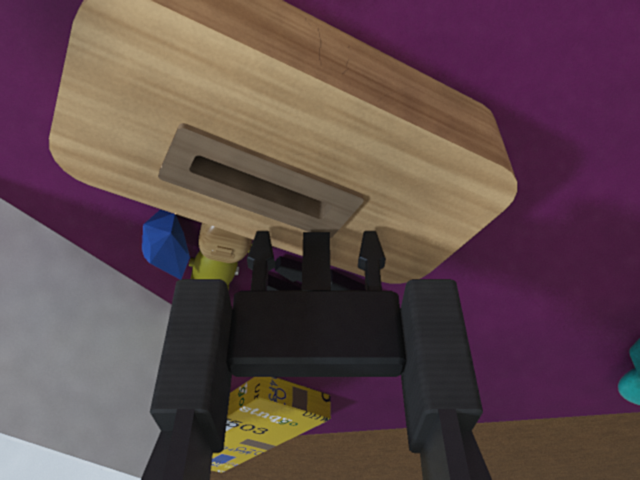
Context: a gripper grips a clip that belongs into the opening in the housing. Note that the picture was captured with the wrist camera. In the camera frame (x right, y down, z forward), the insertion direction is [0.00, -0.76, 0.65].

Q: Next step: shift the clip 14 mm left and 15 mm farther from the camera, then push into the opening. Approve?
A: Not yet. That move goes the wrong way. Twist the clip 28 degrees clockwise, as seen from its rear end. Move the clip 14 mm left and 15 mm closer to the camera. Then guide it straight in.
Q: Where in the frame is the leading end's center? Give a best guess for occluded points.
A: (316, 236)
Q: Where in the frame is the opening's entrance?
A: (263, 189)
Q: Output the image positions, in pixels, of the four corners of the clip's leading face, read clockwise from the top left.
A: (255, 230), (376, 230), (375, 243), (257, 243)
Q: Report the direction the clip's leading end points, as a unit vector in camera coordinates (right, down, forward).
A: [0.00, -0.76, 0.65]
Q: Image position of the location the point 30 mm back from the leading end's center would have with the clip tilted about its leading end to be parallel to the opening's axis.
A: (316, 338)
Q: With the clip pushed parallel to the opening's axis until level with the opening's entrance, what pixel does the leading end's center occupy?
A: (316, 233)
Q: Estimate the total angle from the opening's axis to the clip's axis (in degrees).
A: 0 degrees
